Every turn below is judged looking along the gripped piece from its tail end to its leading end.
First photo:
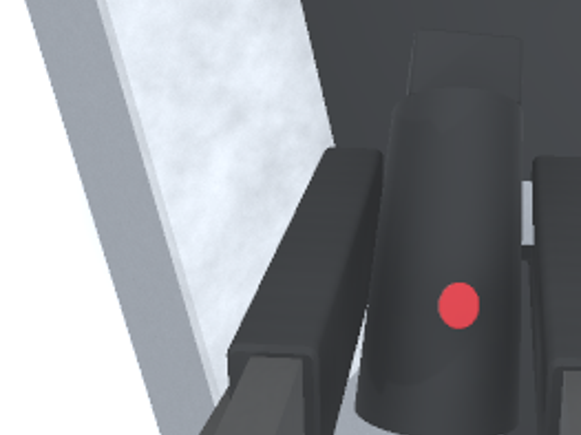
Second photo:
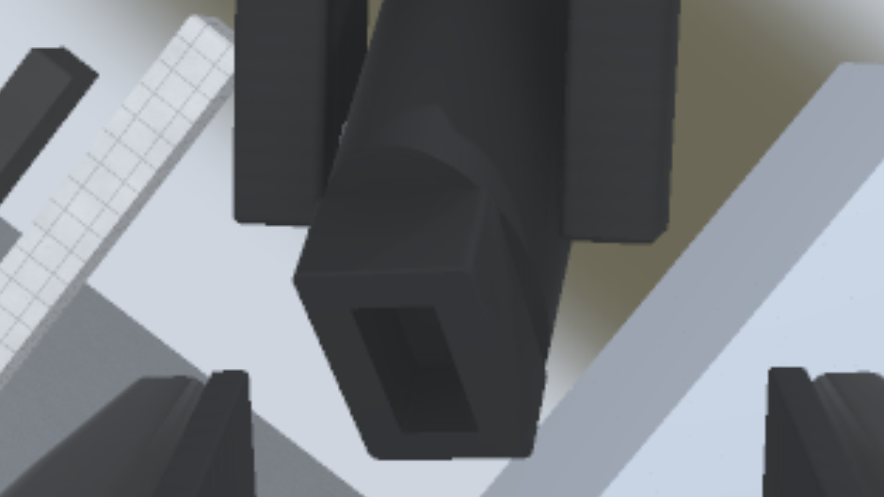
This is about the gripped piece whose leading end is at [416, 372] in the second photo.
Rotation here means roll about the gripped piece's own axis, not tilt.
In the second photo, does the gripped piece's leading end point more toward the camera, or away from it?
toward
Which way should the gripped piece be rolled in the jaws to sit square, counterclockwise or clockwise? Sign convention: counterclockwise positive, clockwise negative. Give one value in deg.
8.2
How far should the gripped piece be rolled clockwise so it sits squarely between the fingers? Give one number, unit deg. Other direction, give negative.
-8.2
